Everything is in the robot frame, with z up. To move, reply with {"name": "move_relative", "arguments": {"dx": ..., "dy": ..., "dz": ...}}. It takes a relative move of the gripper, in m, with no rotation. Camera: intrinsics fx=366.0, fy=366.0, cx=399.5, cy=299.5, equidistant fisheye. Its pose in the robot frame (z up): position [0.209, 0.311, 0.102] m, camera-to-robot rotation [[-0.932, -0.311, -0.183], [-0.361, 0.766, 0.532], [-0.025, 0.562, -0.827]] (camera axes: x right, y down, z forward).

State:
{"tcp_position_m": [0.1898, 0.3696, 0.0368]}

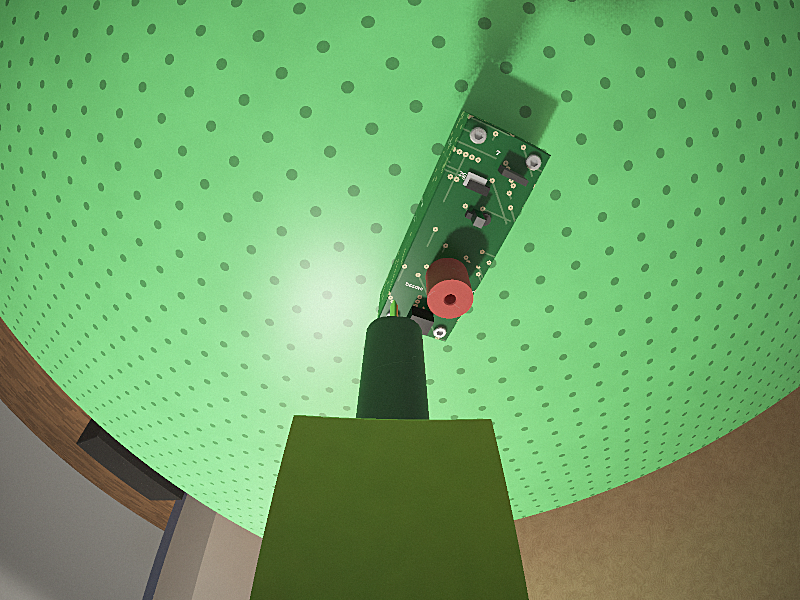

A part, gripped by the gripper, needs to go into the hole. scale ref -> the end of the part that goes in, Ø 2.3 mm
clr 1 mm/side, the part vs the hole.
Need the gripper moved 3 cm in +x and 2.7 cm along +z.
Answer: {"name": "move_relative", "arguments": {"dx": 0.0300, "dy": 0.0000, "dz": 0.0270}}
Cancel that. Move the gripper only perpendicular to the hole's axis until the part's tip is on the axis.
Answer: {"name": "move_relative", "arguments": {"dx": -0.0235, "dy": 0.0059, "dz": 0.0000}}
